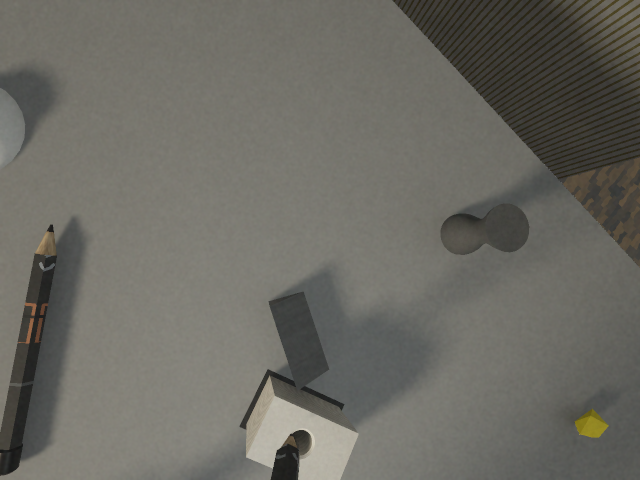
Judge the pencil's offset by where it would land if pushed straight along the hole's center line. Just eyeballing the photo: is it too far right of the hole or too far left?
It's too far left.
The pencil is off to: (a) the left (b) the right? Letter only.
a
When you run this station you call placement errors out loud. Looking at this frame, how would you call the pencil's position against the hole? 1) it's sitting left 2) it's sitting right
1
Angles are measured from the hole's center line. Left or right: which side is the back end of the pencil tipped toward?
Left
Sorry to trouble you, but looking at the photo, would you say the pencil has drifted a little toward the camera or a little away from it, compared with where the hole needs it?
toward
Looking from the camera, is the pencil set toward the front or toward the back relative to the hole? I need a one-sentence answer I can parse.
It is set toward the front.
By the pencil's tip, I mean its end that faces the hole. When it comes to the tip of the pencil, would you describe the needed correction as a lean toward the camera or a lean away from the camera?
Away
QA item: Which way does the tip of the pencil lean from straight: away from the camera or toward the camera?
The tip leans 4° toward the camera.
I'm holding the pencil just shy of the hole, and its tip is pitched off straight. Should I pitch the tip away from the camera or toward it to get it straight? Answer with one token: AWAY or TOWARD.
AWAY
